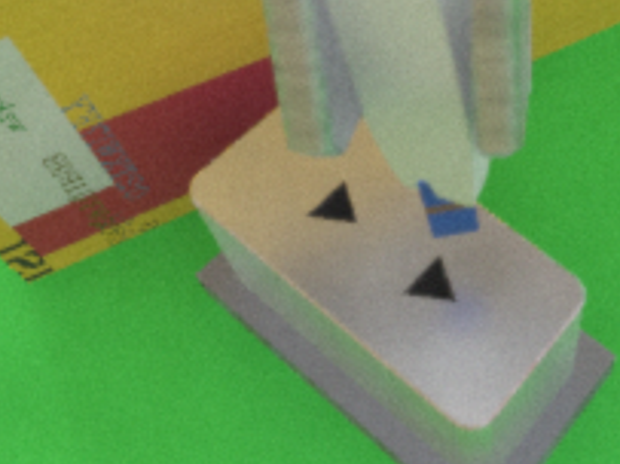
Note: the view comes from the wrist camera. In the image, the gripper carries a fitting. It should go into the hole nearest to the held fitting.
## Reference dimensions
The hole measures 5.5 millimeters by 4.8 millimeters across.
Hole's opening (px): (432, 282)
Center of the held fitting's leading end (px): (455, 224)
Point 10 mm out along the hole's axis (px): (426, 245)
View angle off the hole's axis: 24 deg
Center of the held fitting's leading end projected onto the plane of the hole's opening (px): (459, 261)
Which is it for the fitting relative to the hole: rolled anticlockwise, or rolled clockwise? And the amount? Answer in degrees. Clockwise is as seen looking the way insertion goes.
18 deg anticlockwise
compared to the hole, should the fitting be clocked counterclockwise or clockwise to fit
clockwise
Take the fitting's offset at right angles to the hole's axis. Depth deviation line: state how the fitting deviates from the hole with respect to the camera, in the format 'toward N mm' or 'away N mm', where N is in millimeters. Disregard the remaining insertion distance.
away 2.1 mm
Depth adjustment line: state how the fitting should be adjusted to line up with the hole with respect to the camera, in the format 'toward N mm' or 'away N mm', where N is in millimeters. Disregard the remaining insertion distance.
toward 2.1 mm
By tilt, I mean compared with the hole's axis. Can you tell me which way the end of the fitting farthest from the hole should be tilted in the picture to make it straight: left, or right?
Right
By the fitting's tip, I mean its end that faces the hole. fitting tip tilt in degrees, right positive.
3
